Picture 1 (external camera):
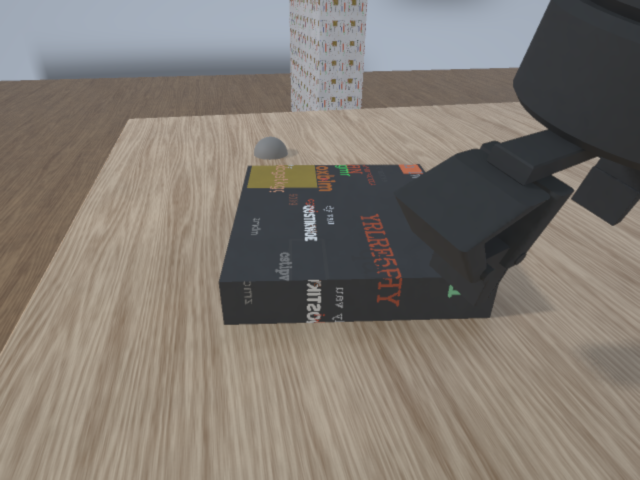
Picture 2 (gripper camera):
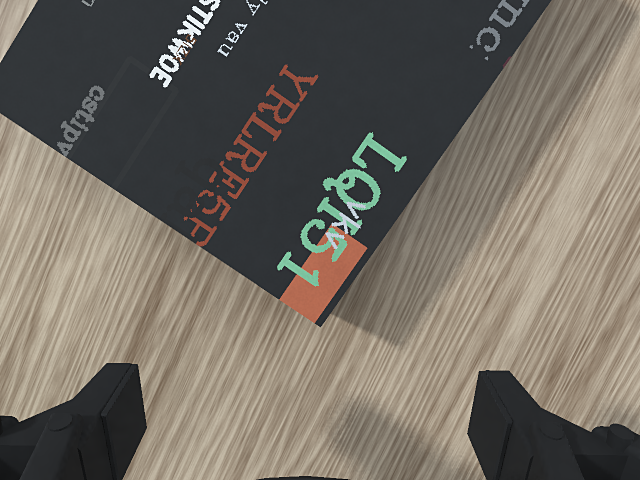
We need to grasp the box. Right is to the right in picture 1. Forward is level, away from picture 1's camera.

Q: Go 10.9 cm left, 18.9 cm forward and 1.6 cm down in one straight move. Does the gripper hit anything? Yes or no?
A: No
